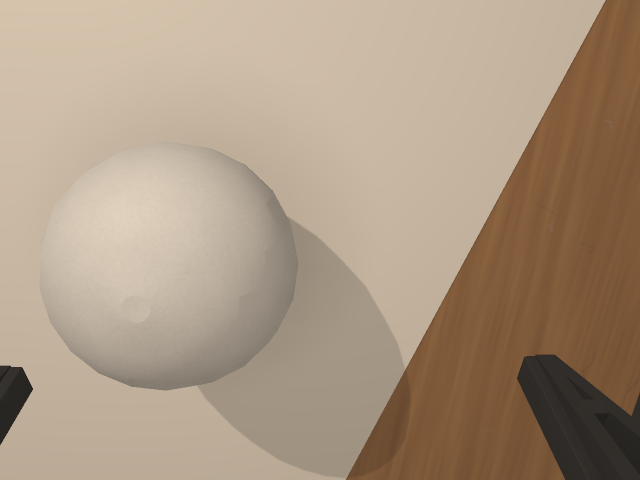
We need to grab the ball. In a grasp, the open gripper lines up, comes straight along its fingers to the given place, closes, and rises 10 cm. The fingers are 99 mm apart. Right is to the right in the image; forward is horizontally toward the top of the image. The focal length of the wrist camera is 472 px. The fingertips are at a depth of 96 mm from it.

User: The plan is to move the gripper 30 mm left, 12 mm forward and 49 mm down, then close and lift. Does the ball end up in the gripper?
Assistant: Yes

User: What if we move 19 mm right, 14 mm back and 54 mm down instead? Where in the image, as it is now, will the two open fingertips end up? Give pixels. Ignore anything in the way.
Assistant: (192, 330) and (500, 324)

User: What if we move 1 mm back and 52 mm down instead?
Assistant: (126, 292) and (445, 287)
